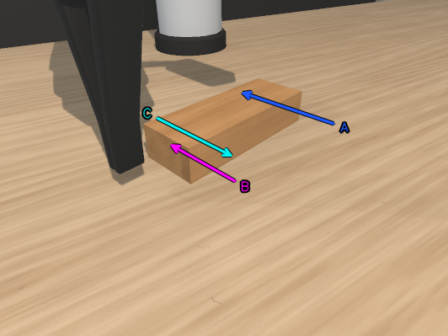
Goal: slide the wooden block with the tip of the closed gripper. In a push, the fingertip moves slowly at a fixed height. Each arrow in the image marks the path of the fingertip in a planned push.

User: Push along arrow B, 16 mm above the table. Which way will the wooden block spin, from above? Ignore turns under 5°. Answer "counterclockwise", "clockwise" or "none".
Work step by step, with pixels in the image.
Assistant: The push goes from (234, 180) to (172, 145).
In the image, it goes mostly left.
The center of mass is at (230, 121). Projected to the push's height, it's at (230, 114).
The push's line passes below the center of mass.
Pushing left, below the center of mass, turns it clockwise.
Answer: clockwise
